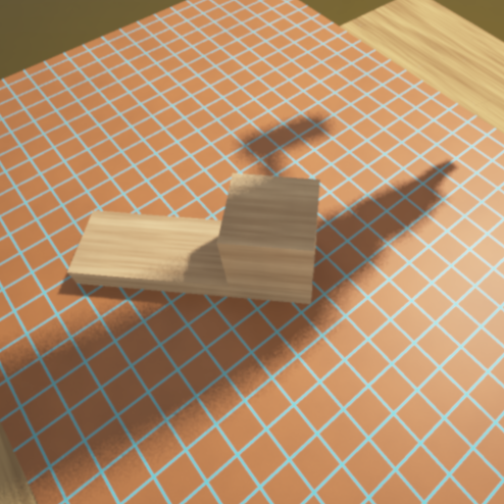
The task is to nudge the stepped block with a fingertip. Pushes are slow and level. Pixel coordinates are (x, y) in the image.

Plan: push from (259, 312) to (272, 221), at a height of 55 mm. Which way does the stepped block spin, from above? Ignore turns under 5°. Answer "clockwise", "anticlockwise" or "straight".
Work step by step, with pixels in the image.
In the image, it goes mostly up.
The center of mass is at (234, 245). Projected to the push's height, it's at (229, 221).
The push's line passes right of the center of mass.
Pushing up, right of the center of mass, turns it counterclockwise.
Answer: anticlockwise
